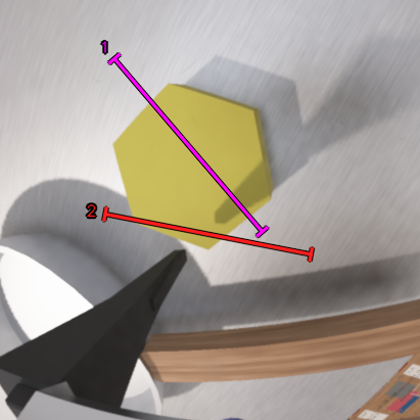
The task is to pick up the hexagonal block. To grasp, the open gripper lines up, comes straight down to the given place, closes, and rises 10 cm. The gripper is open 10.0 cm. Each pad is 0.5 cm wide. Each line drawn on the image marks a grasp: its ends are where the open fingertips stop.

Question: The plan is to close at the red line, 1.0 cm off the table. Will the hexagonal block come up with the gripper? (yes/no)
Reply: no
